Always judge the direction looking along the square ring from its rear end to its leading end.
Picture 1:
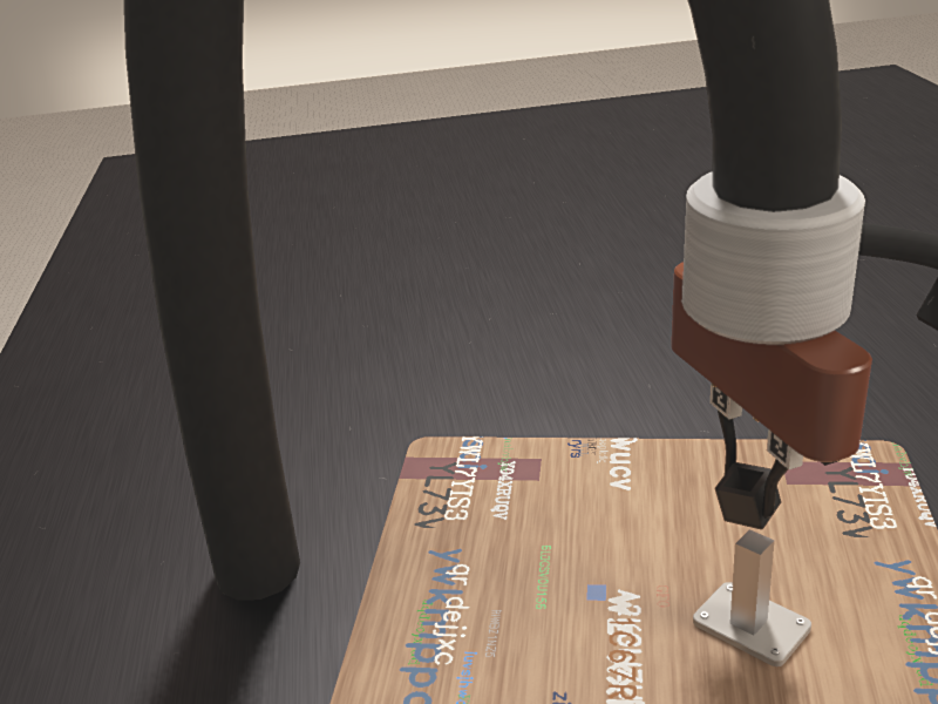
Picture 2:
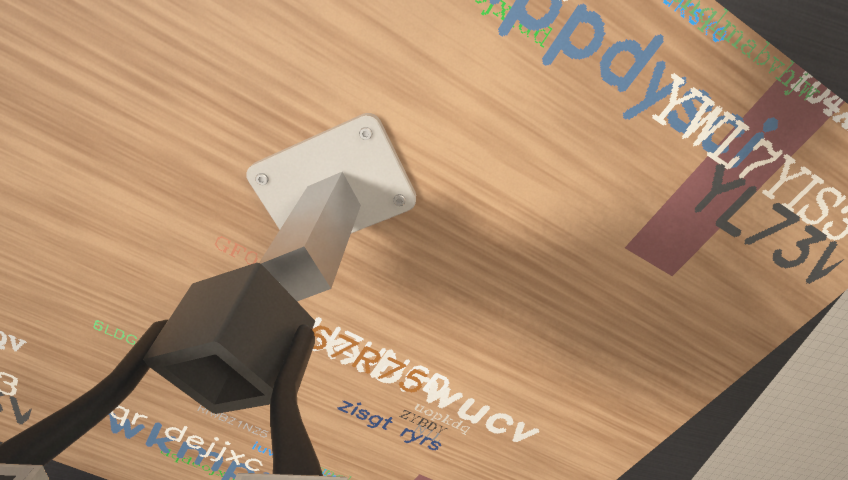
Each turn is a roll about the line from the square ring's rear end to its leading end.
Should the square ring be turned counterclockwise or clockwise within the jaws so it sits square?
clockwise
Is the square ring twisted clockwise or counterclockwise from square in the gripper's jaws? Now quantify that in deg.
counterclockwise, 28°
